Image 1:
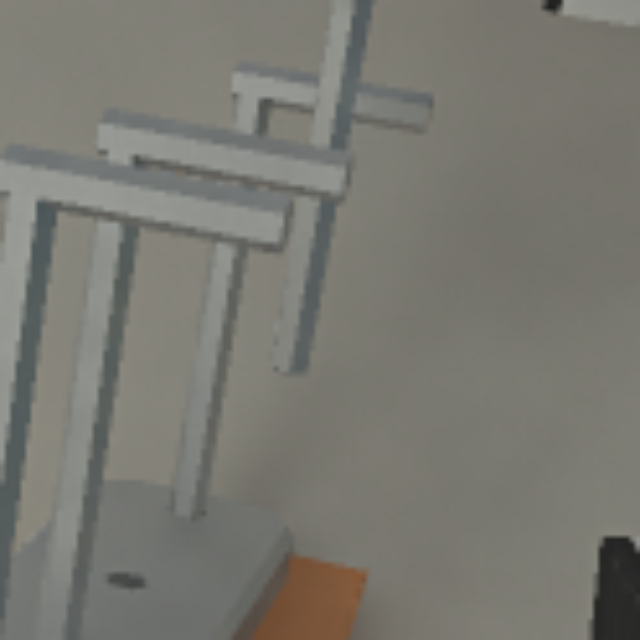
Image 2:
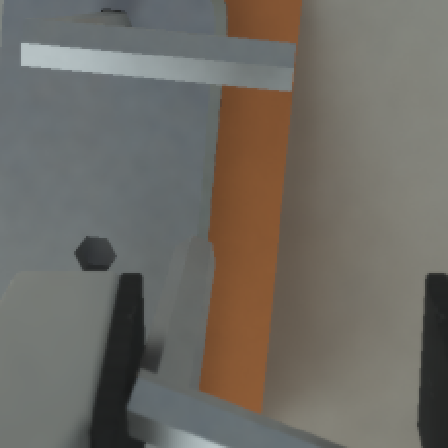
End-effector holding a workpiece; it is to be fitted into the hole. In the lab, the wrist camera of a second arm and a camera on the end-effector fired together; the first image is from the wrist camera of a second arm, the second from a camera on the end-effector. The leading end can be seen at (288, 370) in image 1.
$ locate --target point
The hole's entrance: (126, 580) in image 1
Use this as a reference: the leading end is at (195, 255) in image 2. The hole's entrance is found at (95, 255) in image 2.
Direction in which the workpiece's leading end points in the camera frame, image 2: [0.00, -0.19, 0.98]
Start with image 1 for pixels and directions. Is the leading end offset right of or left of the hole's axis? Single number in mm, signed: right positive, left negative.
14
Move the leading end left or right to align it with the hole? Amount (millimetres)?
14 mm left
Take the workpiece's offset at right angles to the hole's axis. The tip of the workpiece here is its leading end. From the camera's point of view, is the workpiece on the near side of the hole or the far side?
The far side.
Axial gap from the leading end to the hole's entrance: 27 mm
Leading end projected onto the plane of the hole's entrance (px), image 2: (203, 217)
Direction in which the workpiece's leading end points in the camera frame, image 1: [-0.14, 0.93, 0.34]
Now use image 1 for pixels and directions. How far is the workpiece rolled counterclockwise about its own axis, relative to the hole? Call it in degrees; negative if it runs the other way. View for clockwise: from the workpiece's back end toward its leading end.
-16
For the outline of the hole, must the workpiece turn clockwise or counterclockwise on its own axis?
Counterclockwise
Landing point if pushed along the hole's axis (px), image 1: (249, 590)
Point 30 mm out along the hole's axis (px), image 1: (164, 334)
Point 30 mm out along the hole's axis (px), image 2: (66, 303)
